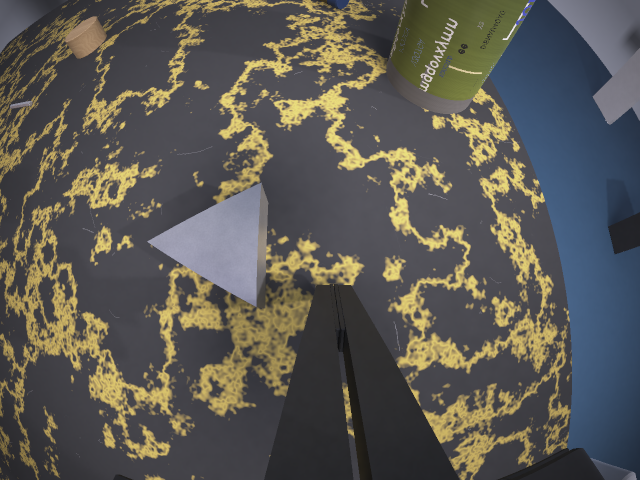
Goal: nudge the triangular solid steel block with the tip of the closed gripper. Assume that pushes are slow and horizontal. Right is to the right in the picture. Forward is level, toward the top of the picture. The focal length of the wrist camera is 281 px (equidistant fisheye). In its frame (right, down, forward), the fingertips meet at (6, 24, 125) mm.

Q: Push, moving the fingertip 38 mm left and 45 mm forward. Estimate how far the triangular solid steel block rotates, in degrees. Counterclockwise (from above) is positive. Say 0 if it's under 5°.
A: 16

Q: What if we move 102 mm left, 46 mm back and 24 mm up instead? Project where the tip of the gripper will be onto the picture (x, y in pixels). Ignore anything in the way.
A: (101, 379)
